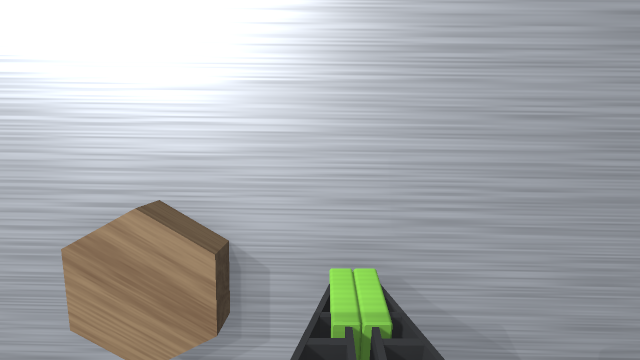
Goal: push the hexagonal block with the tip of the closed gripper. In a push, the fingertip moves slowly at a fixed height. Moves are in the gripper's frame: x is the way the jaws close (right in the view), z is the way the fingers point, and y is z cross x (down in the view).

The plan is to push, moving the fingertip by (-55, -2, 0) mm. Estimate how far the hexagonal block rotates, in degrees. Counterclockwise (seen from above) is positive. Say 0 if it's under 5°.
0

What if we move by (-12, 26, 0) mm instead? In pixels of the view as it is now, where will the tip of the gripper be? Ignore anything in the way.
(317, 345)

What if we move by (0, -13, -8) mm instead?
(355, 275)

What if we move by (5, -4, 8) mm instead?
(364, 266)
